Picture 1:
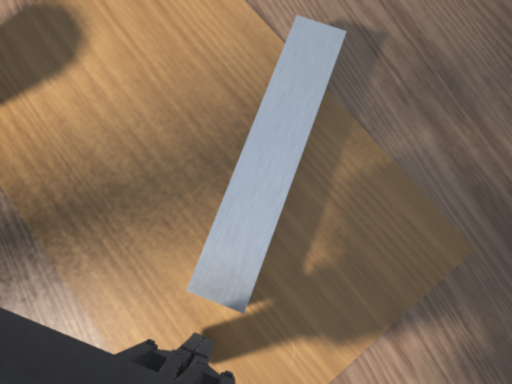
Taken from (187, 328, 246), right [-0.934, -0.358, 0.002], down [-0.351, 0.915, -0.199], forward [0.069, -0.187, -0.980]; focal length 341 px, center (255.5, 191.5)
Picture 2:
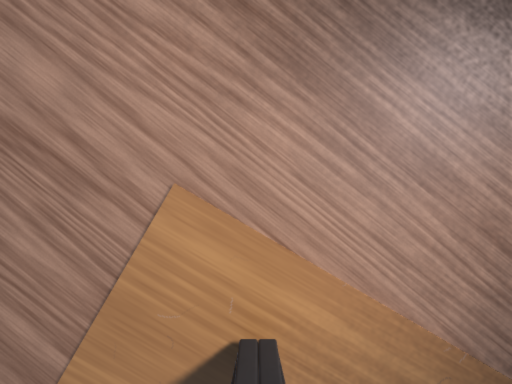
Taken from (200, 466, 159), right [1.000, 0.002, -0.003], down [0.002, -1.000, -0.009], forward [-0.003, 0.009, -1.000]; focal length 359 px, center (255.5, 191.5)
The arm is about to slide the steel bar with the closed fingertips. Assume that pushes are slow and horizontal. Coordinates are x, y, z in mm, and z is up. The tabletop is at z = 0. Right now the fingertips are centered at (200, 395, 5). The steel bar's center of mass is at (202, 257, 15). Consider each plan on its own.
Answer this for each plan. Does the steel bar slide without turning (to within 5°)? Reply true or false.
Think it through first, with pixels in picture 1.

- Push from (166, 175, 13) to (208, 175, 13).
Center of mass: (271, 157)
Path: (353, 77) to (300, 59)
Looking along the push, its line passes 82 mm right of the center of mass.
Pushing on the right turns it counterclockwise.
Answer: false

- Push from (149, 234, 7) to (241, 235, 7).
Center of mass: (271, 157)
Path: (349, 157) to (232, 116)
Looking along the push, its line passes 23 mm right of the center of mass.
Pushing on the right turns it counterclockwise.
Answer: false

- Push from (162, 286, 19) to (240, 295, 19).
Center of mass: (271, 157)
Path: (311, 214) to (200, 186)
Looking along the push, its line passes 33 mm left of the center of mass.
Pushing on the left turns it clockwise.
Answer: false
